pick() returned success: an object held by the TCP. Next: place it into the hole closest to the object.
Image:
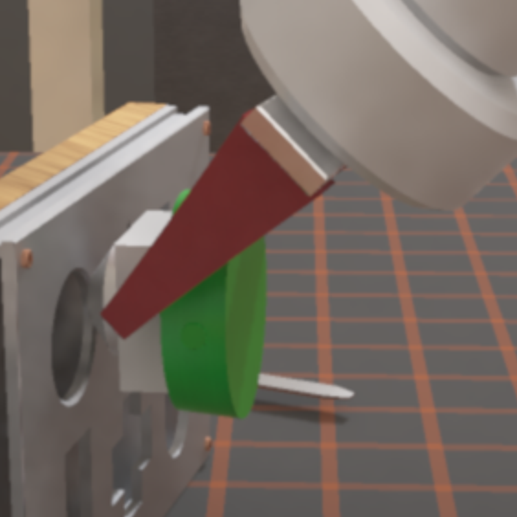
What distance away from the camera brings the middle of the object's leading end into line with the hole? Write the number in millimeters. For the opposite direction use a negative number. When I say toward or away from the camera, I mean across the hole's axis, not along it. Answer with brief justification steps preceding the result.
Leading end at x=93, y=297, hole at x=74, y=336
Gap along the axis ≈ 2.8 mm
Pushed straight in, it lands at x=83, y=296
Its miss has a component of 5.1 px away from the camera
Scale that way ≈ 1.27 px/mm
Offset = 5.1 / 1.27 = 4.0 mm
Answer: -4.0
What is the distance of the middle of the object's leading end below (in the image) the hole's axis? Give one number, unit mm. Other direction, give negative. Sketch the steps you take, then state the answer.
Leading end at x=93, y=297, hole at x=74, y=336
Gap along the axis ≈ 2.8 mm
Pushed straight in, it lands at x=83, y=296
Its miss has a component of 40.3 px up in the image
Scale that way ≈ 3.97 px/mm
Offset = 40.3 / 3.97 = 10.2 mm
Answer: -10.2
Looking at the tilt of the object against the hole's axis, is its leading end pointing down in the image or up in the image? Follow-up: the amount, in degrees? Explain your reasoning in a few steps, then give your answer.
Leading end at x=93, y=297
30 mm back along its center line: x=209, y=301
If it were straight, that would be at x=208, y=306
The difference has a component of 5.2 px up in the image
At about 4.02 px/mm, that's 5.2 / 4.02 = 1.3 mm
Its tail end leans asin(1.3 / 30) = 2° that way, so its leading end points down in the image
Answer: 2° down
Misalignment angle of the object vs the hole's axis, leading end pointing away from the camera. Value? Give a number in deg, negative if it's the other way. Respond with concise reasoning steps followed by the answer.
Leading end at x=93, y=297
30 mm back along its center line: x=209, y=301
If it were straight, that would be at x=208, y=306
The difference has a component of 1.7 px away from the camera
At about 1.01 px/mm, that's 1.7 / 1.01 = 1.7 mm
Its tail end leans asin(1.7 / 30) = 3° that way, so its leading end points toward the camera
Answer: -3
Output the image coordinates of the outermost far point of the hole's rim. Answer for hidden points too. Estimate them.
x=95, y=337
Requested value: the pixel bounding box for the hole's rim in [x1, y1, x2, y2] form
[52, 271, 95, 401]
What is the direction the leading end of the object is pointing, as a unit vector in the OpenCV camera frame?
[-0.98, -0.03, 0.21]
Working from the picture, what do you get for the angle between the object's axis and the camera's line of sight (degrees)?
75
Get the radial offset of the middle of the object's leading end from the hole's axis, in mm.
10.9
